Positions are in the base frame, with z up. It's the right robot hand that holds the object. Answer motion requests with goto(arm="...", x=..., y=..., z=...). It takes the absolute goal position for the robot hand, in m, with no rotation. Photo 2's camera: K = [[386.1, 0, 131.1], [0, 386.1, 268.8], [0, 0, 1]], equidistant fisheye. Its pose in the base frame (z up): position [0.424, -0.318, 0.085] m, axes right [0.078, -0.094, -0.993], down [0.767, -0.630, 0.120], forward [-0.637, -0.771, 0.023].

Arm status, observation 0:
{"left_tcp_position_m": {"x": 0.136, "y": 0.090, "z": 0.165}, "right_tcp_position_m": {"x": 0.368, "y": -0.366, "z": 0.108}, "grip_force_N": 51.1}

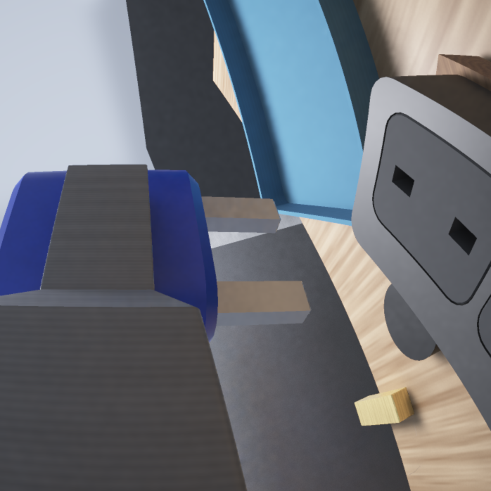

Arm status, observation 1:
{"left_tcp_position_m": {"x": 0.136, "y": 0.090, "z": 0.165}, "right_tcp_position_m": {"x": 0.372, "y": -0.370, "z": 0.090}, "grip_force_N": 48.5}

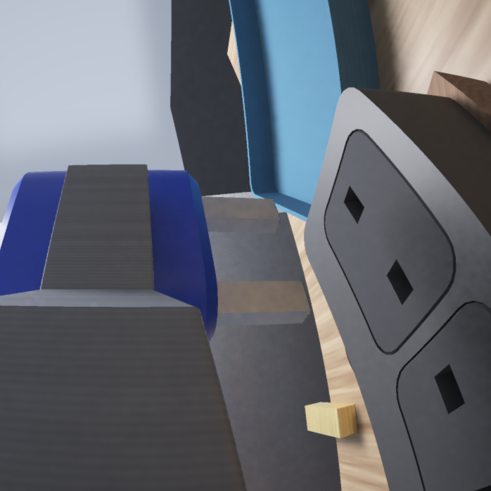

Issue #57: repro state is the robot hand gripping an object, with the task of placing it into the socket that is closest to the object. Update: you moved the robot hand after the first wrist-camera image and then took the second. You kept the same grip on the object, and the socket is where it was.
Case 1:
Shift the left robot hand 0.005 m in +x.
goto(arm="left", x=0.141, y=0.090, z=0.165)
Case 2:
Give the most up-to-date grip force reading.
48.5 N
